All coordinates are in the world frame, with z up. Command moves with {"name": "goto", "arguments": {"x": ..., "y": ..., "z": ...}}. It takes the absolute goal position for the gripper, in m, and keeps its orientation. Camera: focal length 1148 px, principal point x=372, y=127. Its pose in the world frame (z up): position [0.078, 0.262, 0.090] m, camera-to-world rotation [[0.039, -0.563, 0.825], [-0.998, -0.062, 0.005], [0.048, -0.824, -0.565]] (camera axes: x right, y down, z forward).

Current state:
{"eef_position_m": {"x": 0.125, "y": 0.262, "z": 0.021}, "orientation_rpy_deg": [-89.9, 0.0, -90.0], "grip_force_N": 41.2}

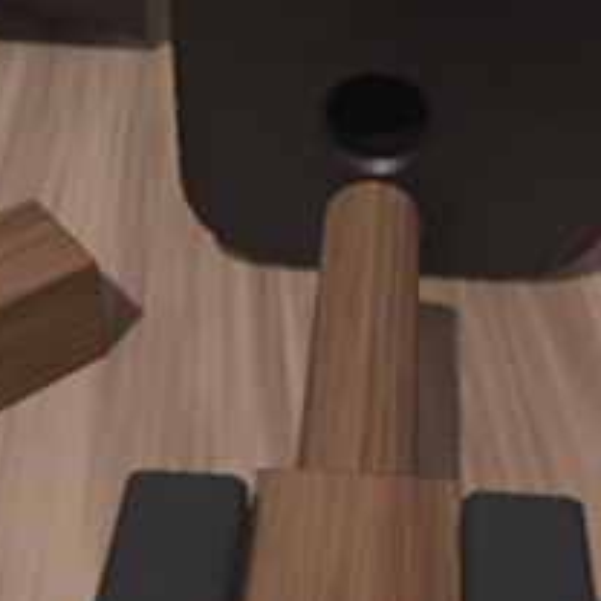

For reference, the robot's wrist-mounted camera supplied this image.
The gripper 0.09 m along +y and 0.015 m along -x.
{"name": "goto", "arguments": {"x": 0.110, "y": 0.352, "z": 0.021}}
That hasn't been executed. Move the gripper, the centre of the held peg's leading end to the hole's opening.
{"name": "goto", "arguments": {"x": 0.141, "y": 0.262, "z": 0.021}}
